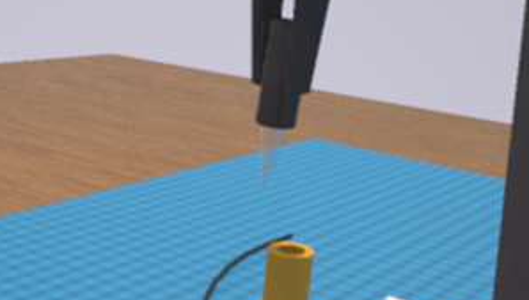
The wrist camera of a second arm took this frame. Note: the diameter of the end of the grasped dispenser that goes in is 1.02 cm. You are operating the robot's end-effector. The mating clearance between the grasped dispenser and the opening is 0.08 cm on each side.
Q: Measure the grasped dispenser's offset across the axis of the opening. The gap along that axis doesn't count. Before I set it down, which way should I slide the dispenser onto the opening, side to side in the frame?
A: Right

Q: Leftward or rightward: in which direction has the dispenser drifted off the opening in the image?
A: Leftward

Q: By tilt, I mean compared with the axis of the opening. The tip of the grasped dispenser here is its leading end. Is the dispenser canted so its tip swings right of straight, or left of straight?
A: Left

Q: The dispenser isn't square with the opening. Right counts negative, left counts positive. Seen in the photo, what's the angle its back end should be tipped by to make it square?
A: 4°

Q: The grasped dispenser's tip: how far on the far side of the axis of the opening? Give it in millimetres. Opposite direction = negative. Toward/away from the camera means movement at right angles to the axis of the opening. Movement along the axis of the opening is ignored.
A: 5

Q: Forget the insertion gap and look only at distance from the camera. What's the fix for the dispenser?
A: Move it toward the camera.

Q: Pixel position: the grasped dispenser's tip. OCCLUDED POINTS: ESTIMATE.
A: (264, 185)

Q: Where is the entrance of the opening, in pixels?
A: (290, 249)

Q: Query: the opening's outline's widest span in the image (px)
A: 29

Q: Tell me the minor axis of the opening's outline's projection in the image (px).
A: 10

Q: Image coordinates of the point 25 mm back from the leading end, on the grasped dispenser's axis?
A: (275, 123)

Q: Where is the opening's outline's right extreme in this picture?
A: (305, 251)

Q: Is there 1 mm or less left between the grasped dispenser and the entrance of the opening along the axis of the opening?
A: No

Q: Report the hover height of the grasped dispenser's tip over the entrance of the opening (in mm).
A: 24

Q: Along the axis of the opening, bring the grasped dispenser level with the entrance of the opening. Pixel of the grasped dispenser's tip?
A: (258, 242)
